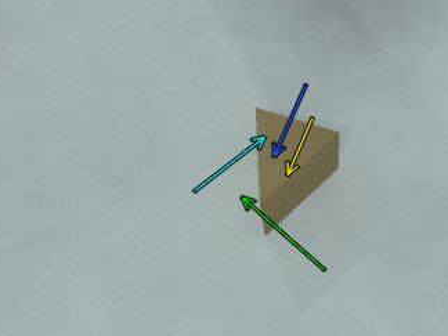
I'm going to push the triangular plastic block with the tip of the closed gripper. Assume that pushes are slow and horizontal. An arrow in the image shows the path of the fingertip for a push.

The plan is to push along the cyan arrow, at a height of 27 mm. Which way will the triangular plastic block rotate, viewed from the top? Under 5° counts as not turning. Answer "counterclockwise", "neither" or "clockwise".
clockwise
